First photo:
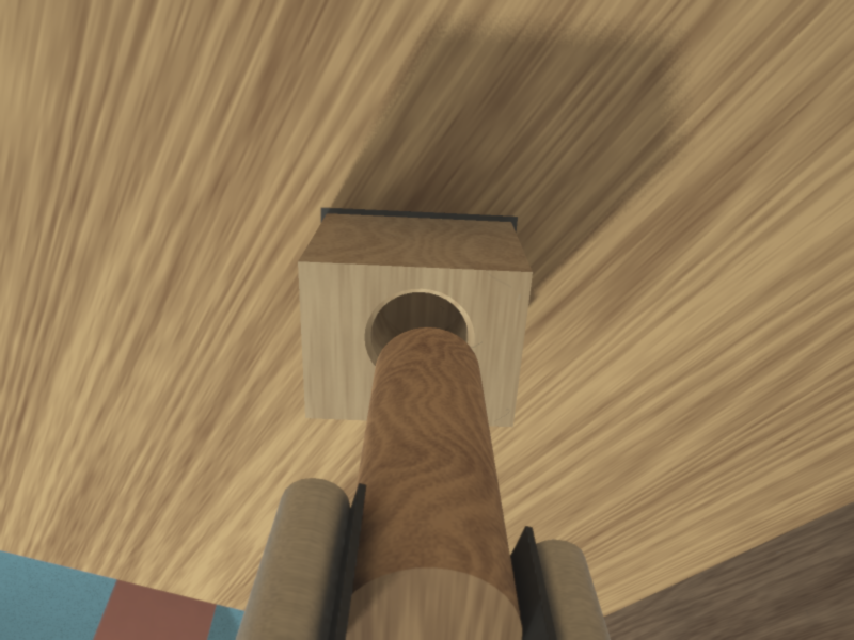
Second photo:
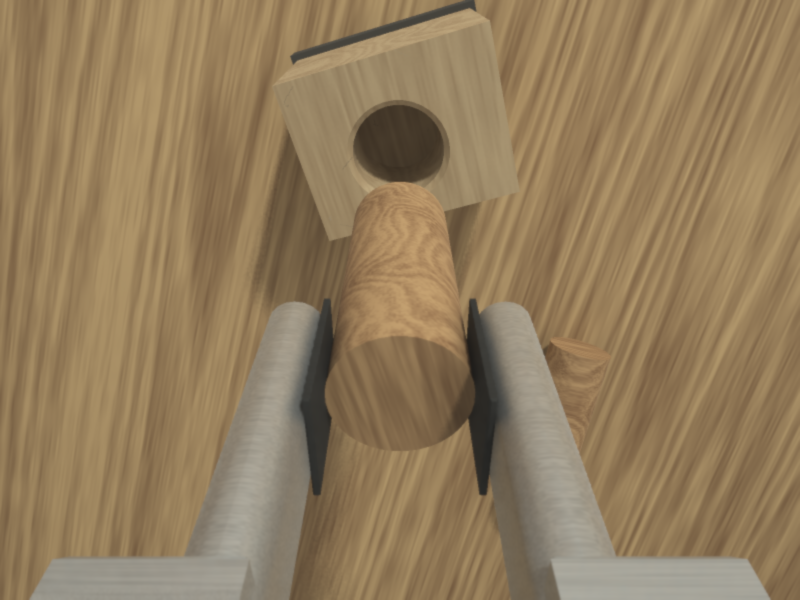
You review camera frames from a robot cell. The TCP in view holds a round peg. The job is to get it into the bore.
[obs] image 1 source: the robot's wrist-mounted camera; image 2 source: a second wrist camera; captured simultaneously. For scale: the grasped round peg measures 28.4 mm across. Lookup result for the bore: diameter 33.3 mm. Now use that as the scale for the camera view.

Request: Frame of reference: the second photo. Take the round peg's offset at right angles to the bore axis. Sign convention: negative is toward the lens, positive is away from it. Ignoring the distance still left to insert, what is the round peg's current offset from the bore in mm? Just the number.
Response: 10.6
